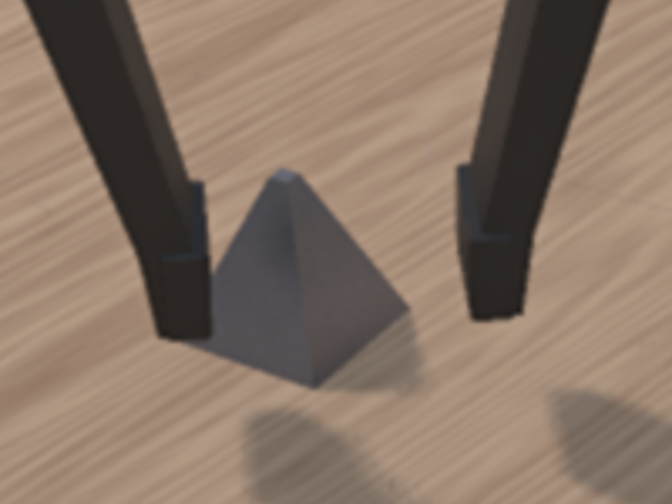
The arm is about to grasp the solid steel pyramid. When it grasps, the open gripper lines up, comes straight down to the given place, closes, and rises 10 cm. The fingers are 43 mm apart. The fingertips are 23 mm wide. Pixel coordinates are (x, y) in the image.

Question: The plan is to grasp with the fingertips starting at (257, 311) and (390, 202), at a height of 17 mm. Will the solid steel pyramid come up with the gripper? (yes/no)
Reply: yes
